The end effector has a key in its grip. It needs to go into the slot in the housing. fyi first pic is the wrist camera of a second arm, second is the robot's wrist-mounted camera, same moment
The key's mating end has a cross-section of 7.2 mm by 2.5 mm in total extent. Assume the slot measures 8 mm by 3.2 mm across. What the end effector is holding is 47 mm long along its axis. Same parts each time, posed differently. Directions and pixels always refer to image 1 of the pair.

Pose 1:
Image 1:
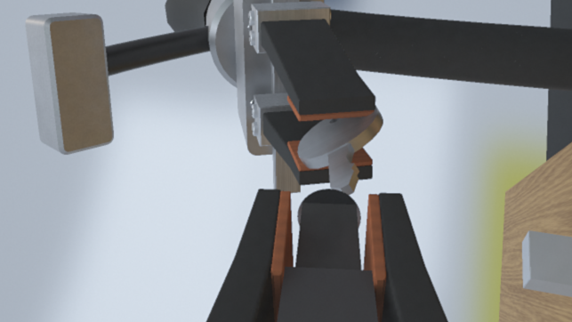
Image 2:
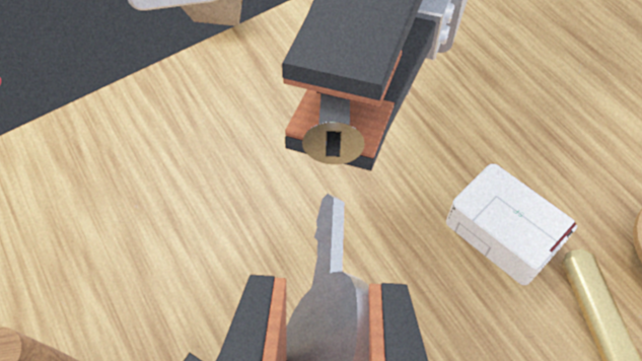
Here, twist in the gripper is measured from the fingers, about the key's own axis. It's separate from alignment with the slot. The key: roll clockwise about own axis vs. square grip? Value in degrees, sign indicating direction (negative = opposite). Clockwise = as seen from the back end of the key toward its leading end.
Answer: 31
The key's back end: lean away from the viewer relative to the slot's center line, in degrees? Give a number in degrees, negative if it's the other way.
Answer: -1
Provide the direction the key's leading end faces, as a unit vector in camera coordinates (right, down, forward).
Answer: [-0.05, 0.29, -0.96]

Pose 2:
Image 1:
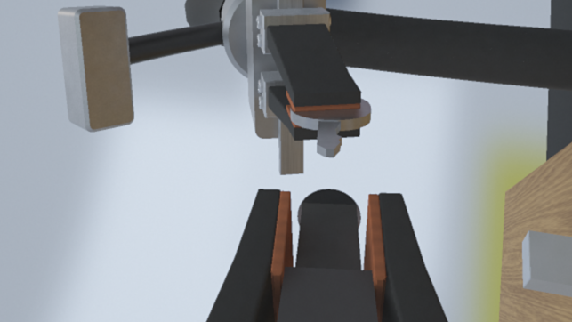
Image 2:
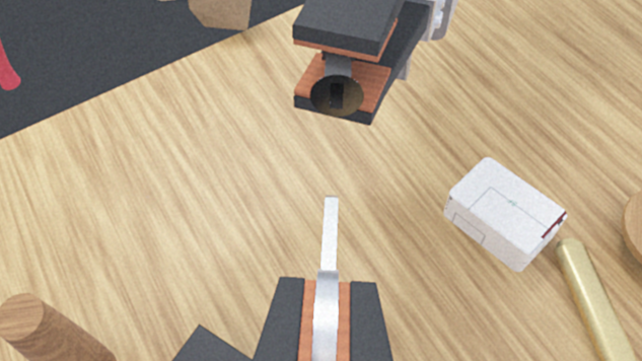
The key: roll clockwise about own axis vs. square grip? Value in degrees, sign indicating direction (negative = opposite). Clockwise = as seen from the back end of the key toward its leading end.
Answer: 0
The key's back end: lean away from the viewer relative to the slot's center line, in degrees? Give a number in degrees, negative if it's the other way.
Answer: 0
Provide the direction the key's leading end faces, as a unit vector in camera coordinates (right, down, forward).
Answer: [-0.09, 0.28, -0.96]
